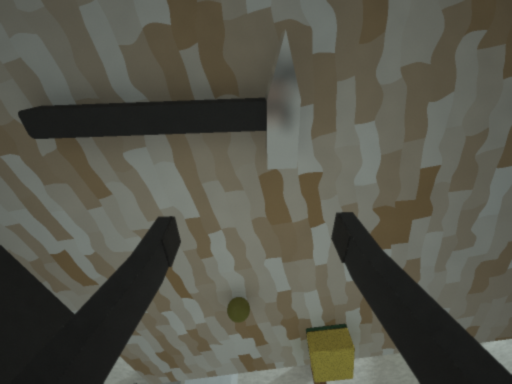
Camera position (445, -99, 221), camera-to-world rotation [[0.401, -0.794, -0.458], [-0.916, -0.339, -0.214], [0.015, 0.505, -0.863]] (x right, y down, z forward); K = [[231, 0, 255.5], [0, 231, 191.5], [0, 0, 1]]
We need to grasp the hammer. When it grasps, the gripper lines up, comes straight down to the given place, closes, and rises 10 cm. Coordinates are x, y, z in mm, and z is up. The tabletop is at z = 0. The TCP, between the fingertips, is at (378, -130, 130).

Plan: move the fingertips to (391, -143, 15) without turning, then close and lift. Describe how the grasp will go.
It's held firmly, and lifts cleanly.

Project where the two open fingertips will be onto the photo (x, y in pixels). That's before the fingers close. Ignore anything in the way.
(230, 142) and (315, 140)

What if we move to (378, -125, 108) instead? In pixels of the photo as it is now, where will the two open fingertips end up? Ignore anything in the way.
(180, 202) and (314, 199)

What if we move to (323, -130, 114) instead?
(164, 273) and (281, 270)

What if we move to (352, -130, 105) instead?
(178, 233) and (299, 231)

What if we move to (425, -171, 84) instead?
(283, 147) and (408, 144)

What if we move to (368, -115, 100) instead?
(164, 202) and (290, 199)

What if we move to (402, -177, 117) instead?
(280, 209) and (423, 206)

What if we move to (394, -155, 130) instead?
(238, 221) and (395, 217)

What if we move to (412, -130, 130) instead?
(198, 171) and (377, 167)
